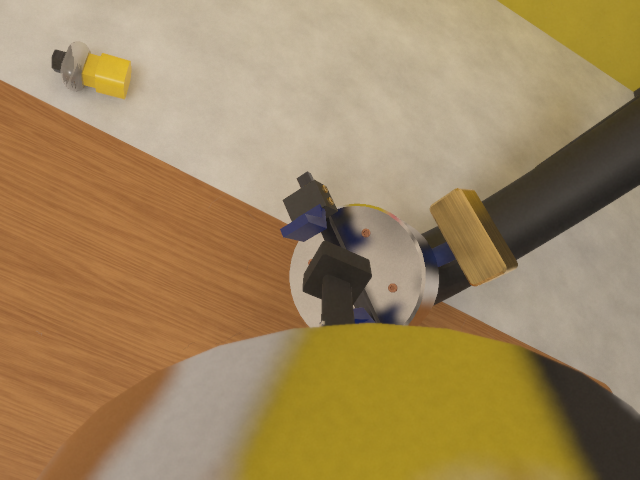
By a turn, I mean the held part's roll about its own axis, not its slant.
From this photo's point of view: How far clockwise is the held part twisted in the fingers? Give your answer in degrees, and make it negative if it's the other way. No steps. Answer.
26

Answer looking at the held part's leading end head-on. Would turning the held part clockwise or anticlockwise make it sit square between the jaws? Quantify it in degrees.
26° clockwise
